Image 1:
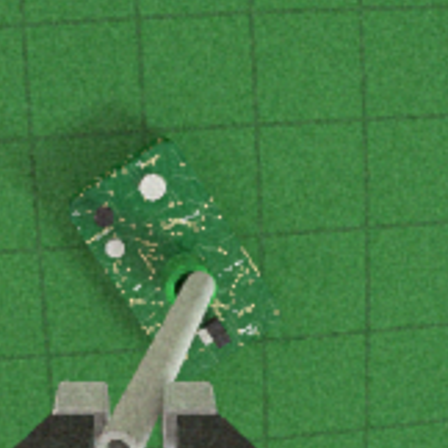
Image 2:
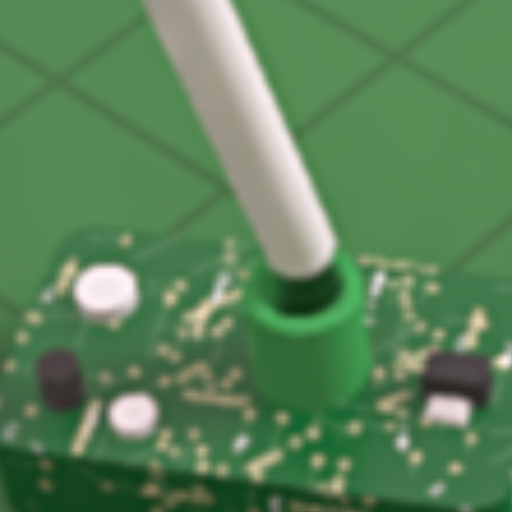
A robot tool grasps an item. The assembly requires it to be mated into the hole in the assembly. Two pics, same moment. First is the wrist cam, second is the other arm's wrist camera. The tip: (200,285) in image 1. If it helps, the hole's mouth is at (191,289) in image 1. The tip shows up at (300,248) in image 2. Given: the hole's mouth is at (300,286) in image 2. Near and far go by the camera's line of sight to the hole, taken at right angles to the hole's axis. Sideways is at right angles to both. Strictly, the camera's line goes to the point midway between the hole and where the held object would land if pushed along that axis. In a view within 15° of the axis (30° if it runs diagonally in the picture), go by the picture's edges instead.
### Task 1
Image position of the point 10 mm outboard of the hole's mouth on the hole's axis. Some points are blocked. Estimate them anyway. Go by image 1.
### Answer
(194,298)
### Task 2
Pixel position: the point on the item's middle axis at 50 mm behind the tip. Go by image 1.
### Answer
(168,349)
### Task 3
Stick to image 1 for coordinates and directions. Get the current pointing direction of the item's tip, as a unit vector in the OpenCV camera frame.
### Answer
[0.20, -0.20, 0.96]
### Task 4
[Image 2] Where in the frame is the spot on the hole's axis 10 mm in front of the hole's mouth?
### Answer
(292,225)
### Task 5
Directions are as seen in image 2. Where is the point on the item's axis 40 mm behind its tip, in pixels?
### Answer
(206,45)
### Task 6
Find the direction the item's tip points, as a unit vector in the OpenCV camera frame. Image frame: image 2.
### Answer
[0.17, 0.46, 0.87]
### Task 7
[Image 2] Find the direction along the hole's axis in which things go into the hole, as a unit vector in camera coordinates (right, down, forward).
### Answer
[0.03, 0.64, 0.77]
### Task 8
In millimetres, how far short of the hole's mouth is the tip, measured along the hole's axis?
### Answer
3.4 mm
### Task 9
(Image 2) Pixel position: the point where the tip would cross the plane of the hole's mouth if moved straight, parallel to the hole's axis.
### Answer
(303,268)
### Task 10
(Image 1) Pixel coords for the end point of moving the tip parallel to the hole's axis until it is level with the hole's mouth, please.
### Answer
(198,282)
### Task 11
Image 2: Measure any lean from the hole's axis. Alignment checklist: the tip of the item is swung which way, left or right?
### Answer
right
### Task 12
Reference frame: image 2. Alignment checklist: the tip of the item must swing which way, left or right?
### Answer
left
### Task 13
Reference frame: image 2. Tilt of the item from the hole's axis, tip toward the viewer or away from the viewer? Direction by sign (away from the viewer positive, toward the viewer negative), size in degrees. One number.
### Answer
+10
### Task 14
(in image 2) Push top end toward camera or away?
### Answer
away
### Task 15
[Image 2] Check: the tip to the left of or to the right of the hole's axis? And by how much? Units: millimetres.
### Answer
Right, 0.6 mm
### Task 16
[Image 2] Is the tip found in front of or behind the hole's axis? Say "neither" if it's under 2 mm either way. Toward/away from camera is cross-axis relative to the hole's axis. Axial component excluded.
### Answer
Behind
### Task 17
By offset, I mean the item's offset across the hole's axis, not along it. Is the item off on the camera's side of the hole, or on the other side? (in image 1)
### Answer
the camera's side
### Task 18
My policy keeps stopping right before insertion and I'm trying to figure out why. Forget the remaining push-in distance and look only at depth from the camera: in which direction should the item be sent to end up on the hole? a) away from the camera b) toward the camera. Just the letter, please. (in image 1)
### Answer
a
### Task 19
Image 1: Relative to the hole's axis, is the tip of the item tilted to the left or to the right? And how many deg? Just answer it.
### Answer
Right, 14 deg
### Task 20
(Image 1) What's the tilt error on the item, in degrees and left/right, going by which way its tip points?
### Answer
14° right
